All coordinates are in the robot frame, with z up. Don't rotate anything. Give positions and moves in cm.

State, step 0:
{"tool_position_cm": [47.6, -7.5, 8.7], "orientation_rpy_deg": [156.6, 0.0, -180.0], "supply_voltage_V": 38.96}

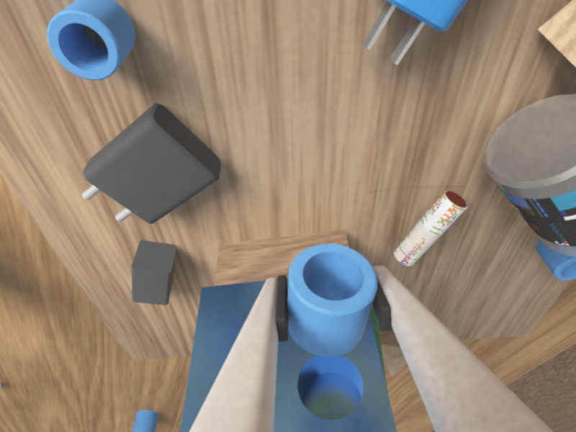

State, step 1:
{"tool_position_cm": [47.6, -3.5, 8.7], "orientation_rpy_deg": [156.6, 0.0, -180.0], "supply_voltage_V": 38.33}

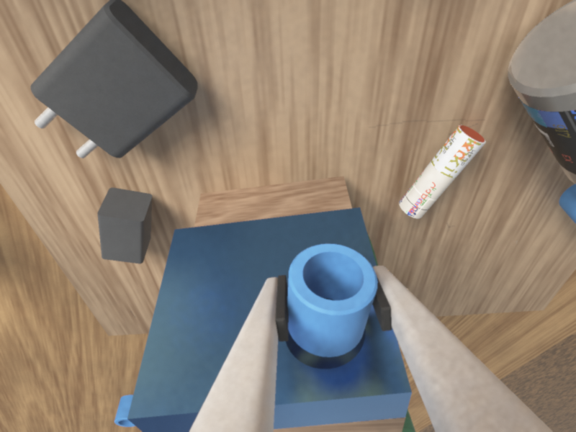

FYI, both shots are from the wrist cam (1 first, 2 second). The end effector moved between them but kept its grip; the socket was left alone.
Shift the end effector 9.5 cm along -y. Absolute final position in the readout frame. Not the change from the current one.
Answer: [47.6, -13.0, 8.7]

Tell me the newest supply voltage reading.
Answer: 38.33 V
